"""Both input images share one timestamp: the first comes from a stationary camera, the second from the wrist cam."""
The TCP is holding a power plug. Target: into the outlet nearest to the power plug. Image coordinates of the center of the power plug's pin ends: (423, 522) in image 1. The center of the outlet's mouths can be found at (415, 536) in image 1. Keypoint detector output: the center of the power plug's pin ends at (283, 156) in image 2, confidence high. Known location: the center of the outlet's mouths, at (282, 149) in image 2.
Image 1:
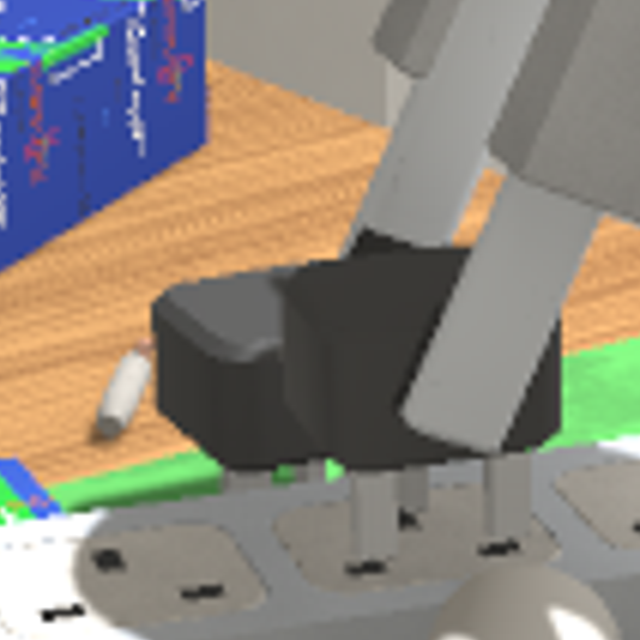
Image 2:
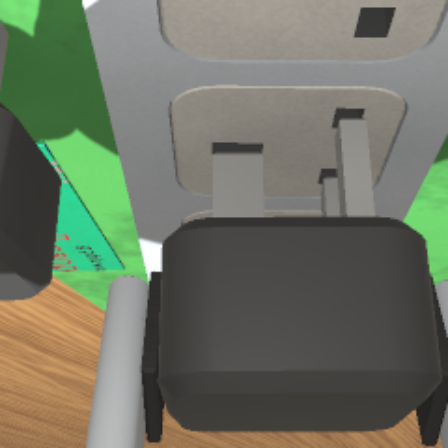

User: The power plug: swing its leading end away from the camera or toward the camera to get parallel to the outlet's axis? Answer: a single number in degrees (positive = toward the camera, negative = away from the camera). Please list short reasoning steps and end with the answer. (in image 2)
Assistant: If it were straight, the power plug would be seen about 65° from end-on
It's seen about 65° from end-on
Its rear end leans 65 - 65 = 0°
Answer: 0

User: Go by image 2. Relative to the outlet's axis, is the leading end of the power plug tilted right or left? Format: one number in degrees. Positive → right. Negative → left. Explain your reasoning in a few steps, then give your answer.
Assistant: Leading end at (283, 156)
30 mm back along its center line: (290, 341)
If it were straight, that would be at (288, 340)
The difference has a component of 2.2 px right
At about 6.77 px/mm, that's 2.2 / 6.77 = 0.3 mm
Its rear end leans asin(0.3 / 30) = 1° that way, so its leading end points left
Answer: -1
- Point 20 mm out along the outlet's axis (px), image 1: (413, 419)
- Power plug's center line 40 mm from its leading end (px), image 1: (419, 288)
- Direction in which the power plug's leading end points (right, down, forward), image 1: [0.00, 0.96, 0.29]
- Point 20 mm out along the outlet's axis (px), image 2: (285, 265)
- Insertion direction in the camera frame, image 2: [0.01, -0.88, 0.47]
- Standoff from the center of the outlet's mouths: 2.1 mm
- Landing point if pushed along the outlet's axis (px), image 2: (283, 145)
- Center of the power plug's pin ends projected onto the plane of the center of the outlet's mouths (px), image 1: (424, 534)
